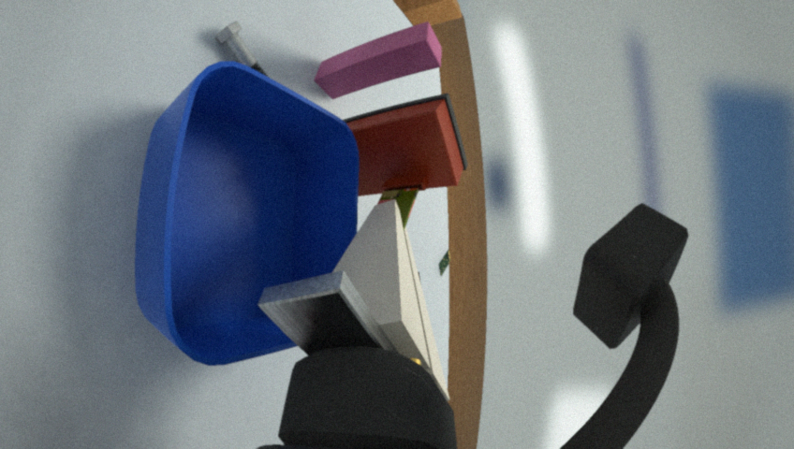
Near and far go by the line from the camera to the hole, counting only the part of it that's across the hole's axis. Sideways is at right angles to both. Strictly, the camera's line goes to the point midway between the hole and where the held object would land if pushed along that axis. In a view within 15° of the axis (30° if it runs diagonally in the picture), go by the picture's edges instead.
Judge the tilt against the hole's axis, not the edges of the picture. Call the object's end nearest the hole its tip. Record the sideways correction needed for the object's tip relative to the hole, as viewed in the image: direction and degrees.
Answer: Right, 6°

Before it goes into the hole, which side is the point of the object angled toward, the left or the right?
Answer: It's angled toward the left.

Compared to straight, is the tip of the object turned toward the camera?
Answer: Yes

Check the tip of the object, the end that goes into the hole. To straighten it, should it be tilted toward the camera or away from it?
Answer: Away from it
